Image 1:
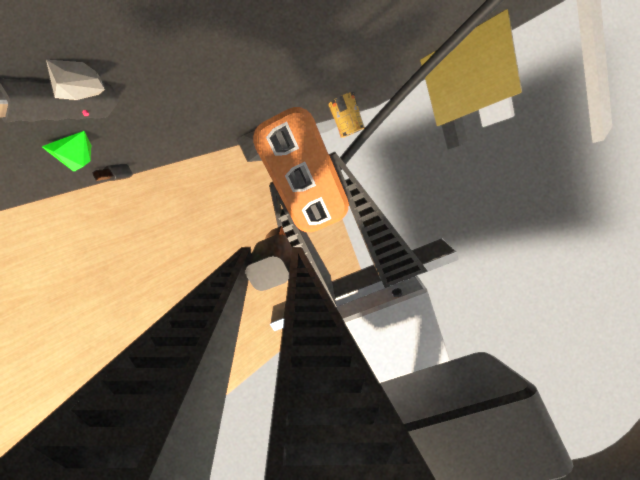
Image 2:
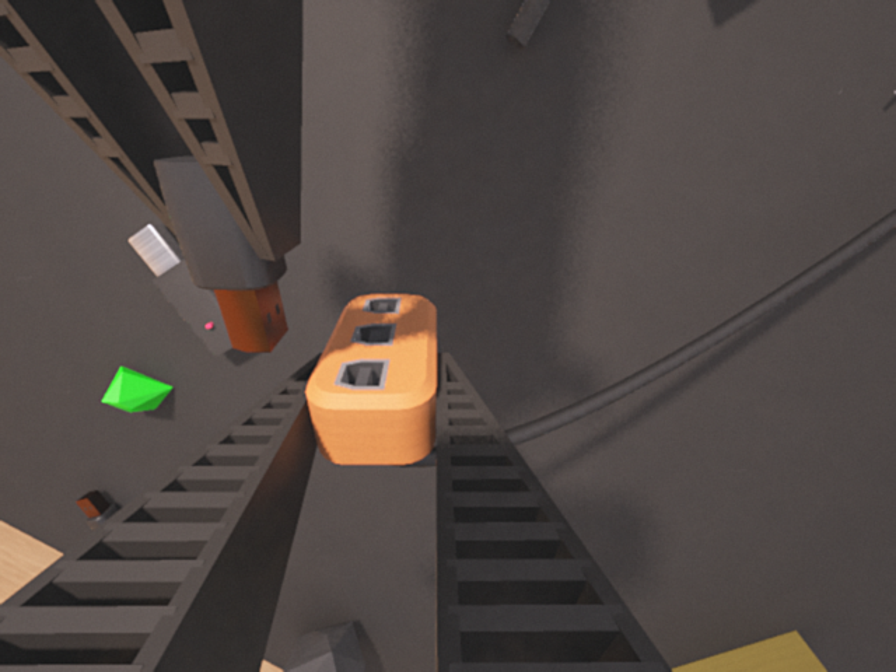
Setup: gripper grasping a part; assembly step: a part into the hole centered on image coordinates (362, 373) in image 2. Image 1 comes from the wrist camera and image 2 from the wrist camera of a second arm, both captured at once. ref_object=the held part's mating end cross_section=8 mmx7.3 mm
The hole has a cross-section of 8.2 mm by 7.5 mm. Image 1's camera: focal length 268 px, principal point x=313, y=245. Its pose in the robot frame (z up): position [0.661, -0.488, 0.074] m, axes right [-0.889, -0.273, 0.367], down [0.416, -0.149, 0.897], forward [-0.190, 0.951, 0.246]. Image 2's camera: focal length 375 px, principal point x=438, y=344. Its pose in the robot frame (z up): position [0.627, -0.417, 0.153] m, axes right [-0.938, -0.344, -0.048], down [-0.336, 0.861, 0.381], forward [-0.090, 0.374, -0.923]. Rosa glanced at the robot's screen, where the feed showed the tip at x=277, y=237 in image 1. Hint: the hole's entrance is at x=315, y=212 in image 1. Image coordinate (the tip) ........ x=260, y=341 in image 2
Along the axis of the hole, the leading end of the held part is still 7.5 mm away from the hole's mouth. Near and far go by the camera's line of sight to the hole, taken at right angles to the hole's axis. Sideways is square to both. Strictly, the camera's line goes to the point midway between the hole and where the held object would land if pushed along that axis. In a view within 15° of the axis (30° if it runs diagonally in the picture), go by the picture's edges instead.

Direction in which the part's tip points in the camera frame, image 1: [-0.02, -0.41, 0.91]
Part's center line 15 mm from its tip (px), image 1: x=273, y=253
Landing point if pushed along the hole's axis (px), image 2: x=269, y=375
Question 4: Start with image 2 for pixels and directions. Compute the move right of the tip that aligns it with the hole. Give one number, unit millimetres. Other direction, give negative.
16.7
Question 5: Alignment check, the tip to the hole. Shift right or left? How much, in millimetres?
16.7 mm right
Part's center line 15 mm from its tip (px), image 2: x=238, y=260
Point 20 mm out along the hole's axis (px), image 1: x=317, y=229
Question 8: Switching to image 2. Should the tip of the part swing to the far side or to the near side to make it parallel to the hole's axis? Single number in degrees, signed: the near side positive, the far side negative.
0
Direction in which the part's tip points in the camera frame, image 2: [-0.01, 0.86, 0.51]
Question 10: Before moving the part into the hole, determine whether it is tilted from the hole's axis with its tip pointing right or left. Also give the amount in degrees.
0 degrees
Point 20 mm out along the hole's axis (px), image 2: x=350, y=274
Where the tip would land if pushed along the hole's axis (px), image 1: x=279, y=230
